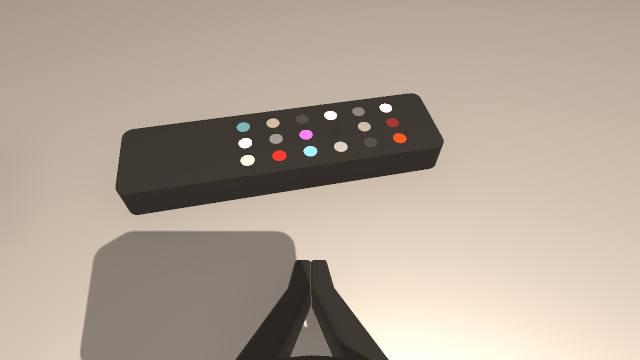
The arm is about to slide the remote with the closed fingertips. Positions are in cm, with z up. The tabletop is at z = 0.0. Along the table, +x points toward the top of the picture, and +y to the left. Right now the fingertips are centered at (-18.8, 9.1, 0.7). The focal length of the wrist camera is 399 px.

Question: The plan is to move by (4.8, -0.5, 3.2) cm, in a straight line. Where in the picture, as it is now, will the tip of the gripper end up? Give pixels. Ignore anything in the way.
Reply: (323, 140)

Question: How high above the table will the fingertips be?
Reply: 3.9 cm

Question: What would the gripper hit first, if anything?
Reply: Nothing
